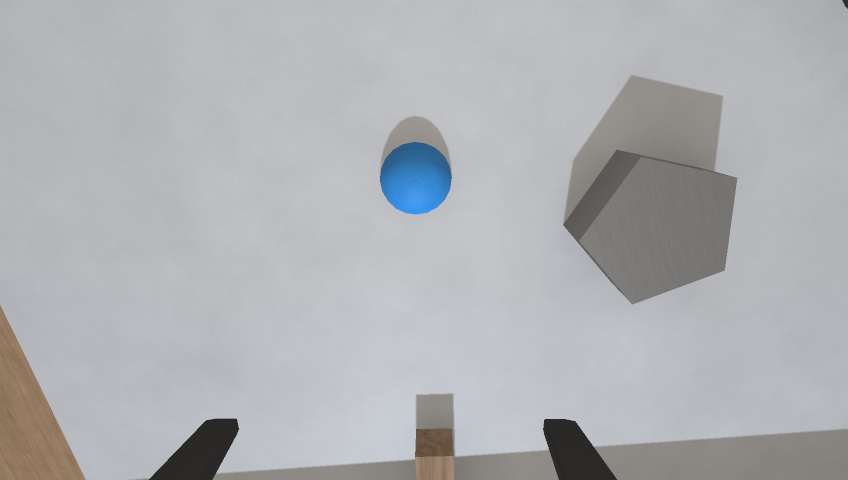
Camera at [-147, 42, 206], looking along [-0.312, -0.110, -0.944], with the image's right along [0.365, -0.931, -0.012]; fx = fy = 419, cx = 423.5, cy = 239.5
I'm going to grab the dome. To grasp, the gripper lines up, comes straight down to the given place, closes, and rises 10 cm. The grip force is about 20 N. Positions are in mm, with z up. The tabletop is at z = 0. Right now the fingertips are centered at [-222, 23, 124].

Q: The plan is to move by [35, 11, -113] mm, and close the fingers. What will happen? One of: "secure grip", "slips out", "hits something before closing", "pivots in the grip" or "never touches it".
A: slips out

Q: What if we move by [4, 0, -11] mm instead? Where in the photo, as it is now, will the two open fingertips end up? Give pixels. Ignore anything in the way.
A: [258, 383] and [539, 384]

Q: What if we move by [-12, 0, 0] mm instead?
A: [227, 459] and [521, 460]

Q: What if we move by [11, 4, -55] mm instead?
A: [300, 286] and [509, 285]

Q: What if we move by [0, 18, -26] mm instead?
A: [217, 342] and [467, 341]
